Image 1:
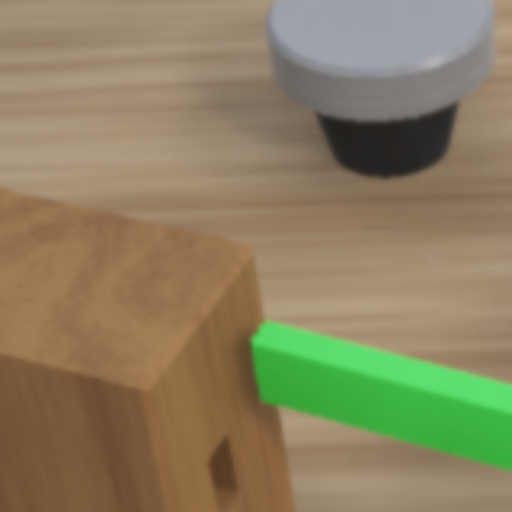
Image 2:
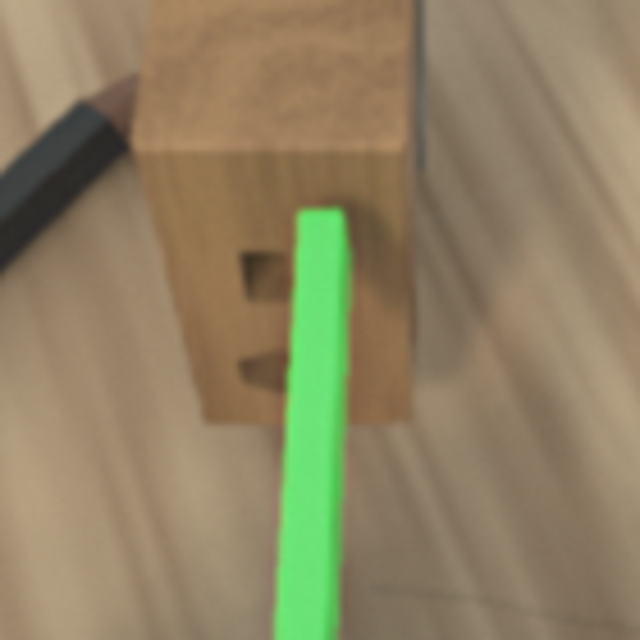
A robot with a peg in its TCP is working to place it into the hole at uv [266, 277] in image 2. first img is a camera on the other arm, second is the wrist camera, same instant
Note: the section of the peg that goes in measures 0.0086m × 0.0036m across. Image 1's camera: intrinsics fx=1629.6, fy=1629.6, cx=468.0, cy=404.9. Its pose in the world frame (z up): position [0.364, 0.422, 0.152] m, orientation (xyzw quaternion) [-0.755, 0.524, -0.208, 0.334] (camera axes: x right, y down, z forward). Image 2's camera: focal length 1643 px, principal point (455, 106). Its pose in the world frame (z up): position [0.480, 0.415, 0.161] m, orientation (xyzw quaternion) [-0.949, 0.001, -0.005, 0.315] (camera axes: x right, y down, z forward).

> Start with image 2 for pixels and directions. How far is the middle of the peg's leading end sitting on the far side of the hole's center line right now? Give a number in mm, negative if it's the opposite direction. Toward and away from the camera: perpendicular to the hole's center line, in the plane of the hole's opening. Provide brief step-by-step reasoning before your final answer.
Image 2: tip at (326, 231), hole at (266, 277)
Image 1: tip at (259, 360), hole at (224, 478)
Let g be the gap along the axis, d the offset away from image 2's camera, and s the offset to the right in image 2
s ≈ 5.1 mm
In image 2 it looks -4.2 mm out along the axis: 0.86 g + 0.51 d - 0.01 s = -4.2
In image 1 it looks -12.6 mm across the axis (down is positive): 0.7 d - 0.71 s = -12.6
Solving: g = 2.8 mm, d = -12.8 mm
=> -12.8
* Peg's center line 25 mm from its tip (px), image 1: (487, 422)
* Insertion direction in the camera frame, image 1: [-0.93, -0.23, 0.29]
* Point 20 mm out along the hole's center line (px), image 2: (251, 479)
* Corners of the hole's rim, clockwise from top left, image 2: (237, 250), (285, 250), (293, 302), (247, 302)
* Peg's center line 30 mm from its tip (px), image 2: (310, 574)
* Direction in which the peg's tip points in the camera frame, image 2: [-0.01, -0.82, 0.57]
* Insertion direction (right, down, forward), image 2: [-0.01, -0.80, 0.60]
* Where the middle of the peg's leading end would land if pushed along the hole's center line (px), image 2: (327, 206)
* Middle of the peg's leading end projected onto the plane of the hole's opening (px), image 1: (236, 354)
